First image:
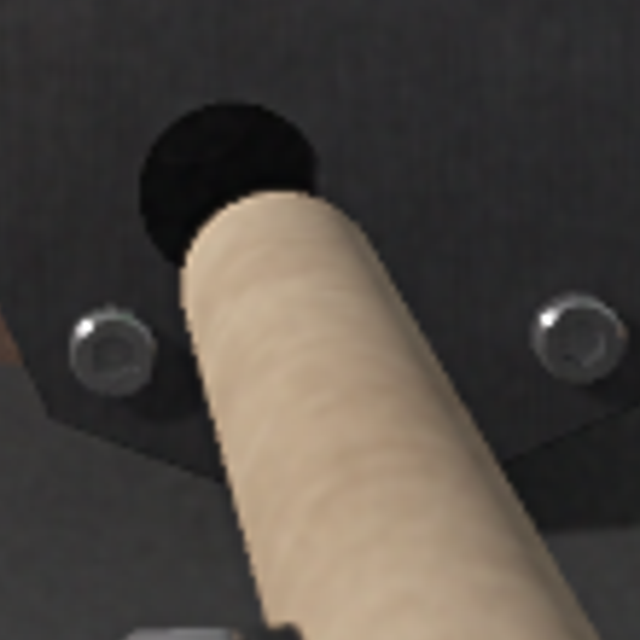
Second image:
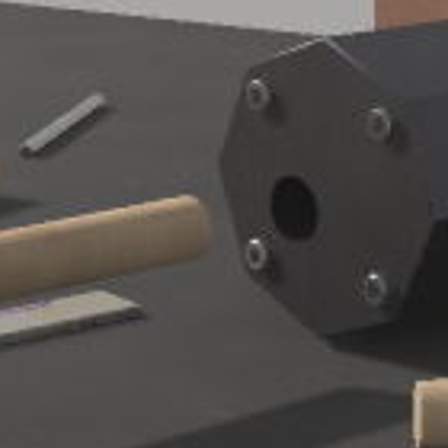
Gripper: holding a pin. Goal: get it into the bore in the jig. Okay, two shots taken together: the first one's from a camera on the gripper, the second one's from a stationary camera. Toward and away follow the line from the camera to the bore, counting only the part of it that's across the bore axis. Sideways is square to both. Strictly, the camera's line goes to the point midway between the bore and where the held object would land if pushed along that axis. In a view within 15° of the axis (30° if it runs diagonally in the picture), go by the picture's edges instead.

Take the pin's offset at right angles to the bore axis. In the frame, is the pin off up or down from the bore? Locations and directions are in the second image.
up
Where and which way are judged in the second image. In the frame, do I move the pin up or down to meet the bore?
down
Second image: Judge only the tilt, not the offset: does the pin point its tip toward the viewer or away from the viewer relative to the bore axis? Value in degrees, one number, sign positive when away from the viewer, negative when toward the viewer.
-1
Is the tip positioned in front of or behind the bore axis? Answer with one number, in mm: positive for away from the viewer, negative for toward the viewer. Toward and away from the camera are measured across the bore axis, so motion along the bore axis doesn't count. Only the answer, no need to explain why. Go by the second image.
-0.2
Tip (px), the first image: [281, 290]
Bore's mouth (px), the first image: [232, 194]
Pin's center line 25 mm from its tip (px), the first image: [334, 417]
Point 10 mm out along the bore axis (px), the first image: [247, 227]
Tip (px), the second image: [191, 227]
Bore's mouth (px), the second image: [294, 209]
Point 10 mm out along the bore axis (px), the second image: [260, 216]
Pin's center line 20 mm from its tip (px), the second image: [114, 243]
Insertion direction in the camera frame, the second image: [0.64, -0.19, 0.75]
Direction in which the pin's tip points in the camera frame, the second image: [0.65, -0.18, 0.73]
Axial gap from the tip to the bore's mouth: 29.3 mm
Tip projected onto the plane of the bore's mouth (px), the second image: [293, 205]
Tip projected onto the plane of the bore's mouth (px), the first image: [231, 184]
